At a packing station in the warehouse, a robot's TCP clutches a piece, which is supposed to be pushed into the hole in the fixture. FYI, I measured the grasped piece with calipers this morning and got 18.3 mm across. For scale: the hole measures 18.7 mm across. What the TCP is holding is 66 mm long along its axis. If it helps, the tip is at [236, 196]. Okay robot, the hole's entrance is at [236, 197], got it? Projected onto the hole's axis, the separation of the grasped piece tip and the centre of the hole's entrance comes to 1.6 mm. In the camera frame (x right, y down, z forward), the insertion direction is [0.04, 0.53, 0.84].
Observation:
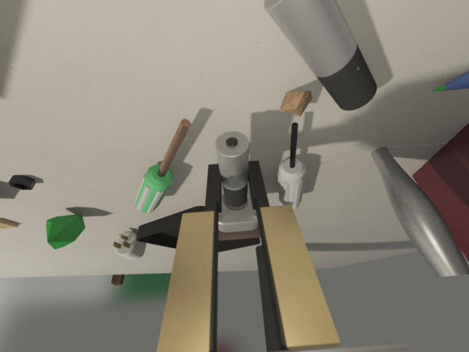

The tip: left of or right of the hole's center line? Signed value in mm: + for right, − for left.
0
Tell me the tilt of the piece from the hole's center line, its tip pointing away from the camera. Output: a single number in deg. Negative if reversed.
0
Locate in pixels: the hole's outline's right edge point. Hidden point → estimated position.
[247, 196]
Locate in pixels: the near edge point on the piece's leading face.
[236, 207]
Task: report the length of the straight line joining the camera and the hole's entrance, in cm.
15.9 cm
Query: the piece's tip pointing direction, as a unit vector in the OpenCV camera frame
[0.04, 0.53, 0.84]
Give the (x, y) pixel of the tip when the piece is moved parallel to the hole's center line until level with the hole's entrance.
[236, 197]
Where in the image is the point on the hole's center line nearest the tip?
[236, 196]
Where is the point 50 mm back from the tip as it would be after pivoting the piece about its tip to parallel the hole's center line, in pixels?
[233, 159]
